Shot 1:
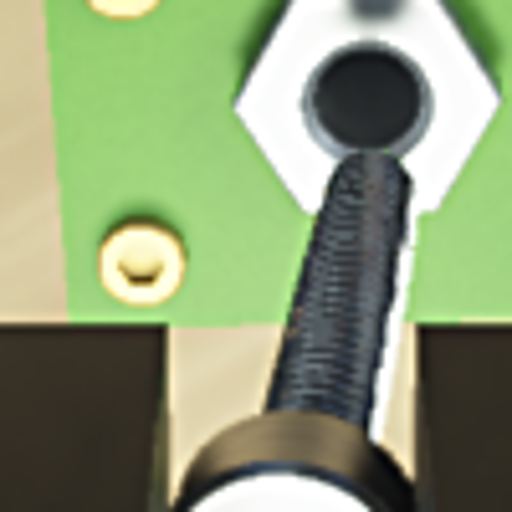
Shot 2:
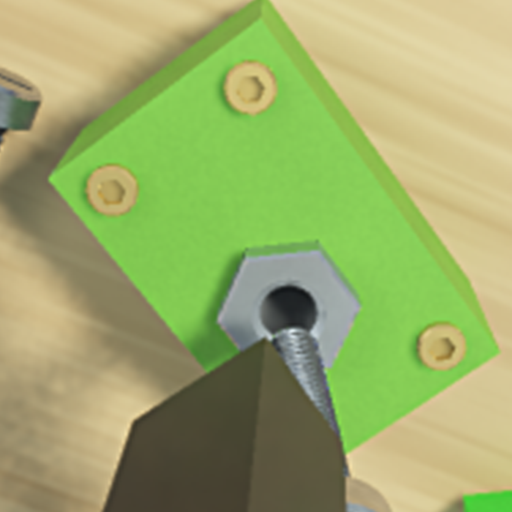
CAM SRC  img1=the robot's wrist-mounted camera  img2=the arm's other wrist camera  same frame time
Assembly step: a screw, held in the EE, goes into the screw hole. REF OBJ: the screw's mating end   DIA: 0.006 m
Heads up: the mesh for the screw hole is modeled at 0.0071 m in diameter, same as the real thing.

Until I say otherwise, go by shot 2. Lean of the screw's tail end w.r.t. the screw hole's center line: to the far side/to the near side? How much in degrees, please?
far side, 4°
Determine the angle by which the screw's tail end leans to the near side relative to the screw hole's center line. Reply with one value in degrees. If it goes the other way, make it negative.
-4
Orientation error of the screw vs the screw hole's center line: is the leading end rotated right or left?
left
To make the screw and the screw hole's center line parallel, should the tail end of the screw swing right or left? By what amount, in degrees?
left, 4°
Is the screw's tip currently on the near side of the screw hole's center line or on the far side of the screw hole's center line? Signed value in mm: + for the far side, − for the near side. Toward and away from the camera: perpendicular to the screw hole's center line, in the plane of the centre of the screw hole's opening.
-1
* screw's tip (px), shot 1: (371, 192)
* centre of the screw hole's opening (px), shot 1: (367, 105)
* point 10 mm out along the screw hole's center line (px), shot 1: (367, 161)
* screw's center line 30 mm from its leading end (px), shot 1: (316, 437)
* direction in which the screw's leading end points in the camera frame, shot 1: [0.12, -0.39, 0.92]
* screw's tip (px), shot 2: (293, 350)
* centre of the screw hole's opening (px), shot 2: (288, 315)
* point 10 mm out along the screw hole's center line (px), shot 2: (289, 344)
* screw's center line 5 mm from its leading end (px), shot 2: (296, 369)
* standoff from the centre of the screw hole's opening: 13 mm
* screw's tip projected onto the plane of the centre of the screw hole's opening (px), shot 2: (292, 311)
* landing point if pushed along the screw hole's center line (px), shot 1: (371, 114)
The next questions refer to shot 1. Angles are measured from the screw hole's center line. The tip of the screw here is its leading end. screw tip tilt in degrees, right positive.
5
